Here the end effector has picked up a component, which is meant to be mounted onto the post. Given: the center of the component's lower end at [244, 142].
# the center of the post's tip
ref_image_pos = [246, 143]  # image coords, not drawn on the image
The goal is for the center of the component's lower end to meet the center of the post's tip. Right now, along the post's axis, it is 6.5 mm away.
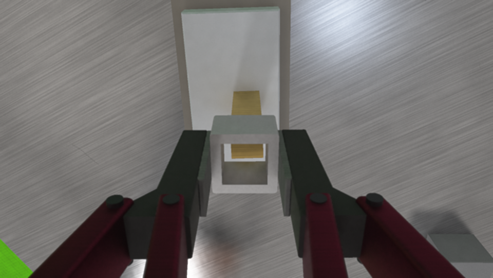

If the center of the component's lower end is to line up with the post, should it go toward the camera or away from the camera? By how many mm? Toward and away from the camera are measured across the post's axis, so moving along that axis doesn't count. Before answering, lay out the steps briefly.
Leading end at [244, 142], post at [246, 143]
Gap along the axis ≈ 6.5 mm
Pushed straight on, it lands at [244, 136]
Its miss has a component of 7.6 px toward the camera
Scale that way ≈ 2.1 px/mm
Offset = 7.6 / 2.1 = 3.6 mm
Final answer: Away, 3.6 mm
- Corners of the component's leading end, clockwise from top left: [213, 114], [275, 114], [274, 169], [215, 169]
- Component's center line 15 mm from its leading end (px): [244, 160]
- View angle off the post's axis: 26°
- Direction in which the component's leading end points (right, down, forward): [0.00, -0.42, 0.91]
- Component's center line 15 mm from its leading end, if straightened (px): [244, 160]
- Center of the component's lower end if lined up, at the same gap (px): [247, 150]
